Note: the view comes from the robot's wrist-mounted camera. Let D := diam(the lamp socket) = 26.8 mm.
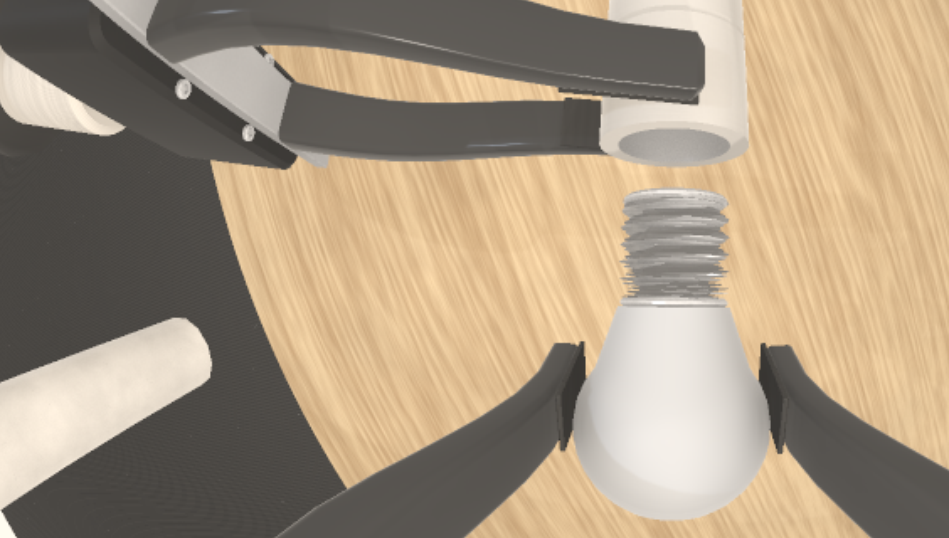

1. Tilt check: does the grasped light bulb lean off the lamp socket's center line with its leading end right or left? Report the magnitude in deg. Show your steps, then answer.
Leading end at (675, 198)
50 mm back along its center line: (672, 408)
If it were straight, that would be at (672, 407)
The difference has a component of 0.7 px left
At about 4.34 px/mm, that's 0.7 / 4.34 = 0.2 mm
Its rear end leans asin(0.2 / 50) = 0° that way
Final answer: 0 degrees
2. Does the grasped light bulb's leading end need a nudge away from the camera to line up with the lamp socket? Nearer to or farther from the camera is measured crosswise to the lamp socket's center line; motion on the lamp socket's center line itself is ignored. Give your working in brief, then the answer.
Leading end at (675, 198), lamp socket at (674, 147)
Gap along the axis ≈ 11.7 mm
Pushed straight in, it lands at (676, 152)
Its miss has a component of 5.1 px away from the camera
Scale that way ≈ 1.23 px/mm
Offset = 5.1 / 1.23 = 4.1 mm
Final answer: no
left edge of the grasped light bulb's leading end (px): (626, 198)
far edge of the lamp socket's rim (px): (674, 162)
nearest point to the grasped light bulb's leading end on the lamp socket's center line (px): (673, 195)
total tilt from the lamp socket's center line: 0 degrees
